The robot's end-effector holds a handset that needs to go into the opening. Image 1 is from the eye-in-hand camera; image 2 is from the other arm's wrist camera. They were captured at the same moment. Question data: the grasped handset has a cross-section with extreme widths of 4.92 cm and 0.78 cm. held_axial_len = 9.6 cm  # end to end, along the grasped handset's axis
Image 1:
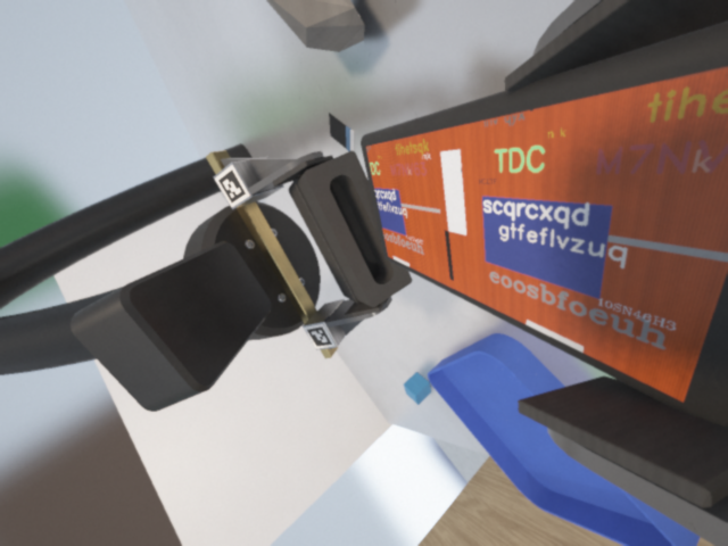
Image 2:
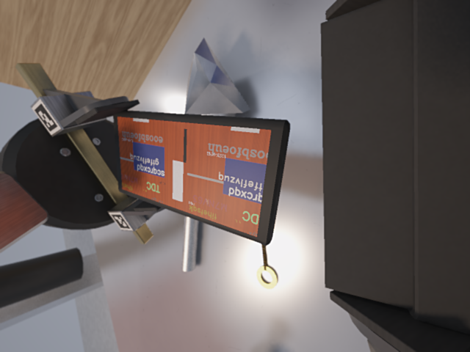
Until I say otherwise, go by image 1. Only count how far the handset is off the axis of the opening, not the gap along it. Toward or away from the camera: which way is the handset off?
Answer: Away from the camera

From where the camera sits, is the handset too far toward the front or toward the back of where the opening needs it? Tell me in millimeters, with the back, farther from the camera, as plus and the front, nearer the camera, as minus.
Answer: +3 mm

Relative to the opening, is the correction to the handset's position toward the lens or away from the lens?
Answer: Toward the lens

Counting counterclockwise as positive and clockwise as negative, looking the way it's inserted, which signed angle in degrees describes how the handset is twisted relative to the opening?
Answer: -8.3°

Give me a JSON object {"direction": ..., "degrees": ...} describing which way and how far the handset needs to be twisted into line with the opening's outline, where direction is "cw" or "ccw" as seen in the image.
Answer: {"direction": "ccw", "degrees": 8.3}

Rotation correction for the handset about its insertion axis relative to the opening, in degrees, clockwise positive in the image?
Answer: -8.3

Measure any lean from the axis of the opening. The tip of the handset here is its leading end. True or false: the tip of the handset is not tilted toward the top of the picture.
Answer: False

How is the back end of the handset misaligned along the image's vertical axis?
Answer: Tilted down

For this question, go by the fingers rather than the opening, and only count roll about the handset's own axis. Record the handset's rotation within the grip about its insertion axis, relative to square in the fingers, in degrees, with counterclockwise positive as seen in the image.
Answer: +19.3°

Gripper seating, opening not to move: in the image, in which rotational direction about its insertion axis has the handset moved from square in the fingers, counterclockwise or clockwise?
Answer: Counterclockwise

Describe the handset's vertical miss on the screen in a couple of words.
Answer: Too far up

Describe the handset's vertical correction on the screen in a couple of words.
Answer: Move it down

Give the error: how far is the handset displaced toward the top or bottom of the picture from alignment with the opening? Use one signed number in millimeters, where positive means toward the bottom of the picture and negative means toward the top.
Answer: -11 mm
